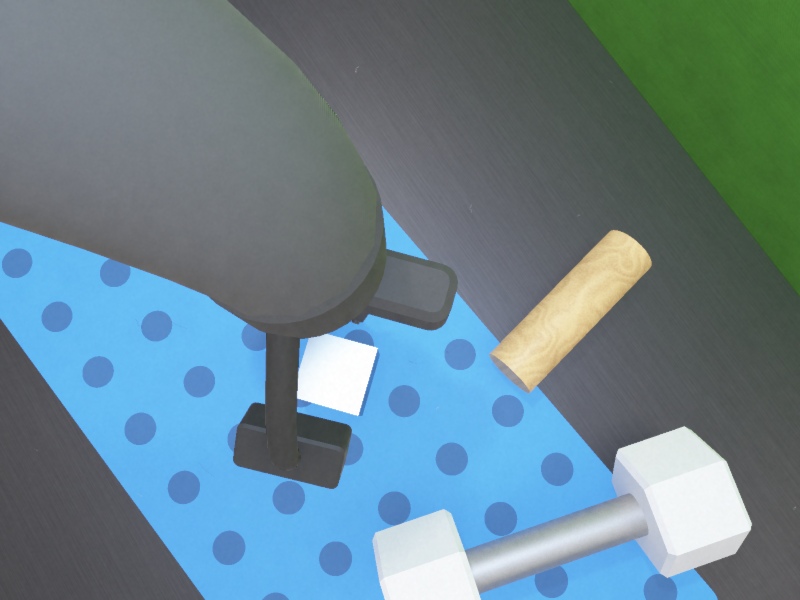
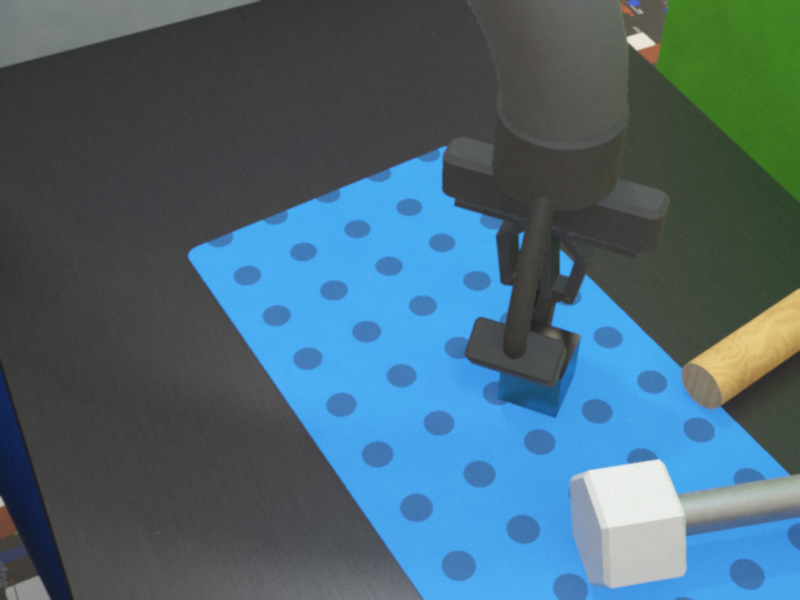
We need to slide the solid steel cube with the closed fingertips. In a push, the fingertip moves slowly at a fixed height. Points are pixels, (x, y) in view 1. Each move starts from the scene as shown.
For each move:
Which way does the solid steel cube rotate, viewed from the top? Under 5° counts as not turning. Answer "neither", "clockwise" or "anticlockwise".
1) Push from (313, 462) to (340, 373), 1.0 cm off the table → neither
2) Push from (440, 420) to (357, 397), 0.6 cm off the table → clockwise
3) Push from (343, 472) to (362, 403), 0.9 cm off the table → anticlockwise
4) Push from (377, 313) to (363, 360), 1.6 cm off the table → clockwise
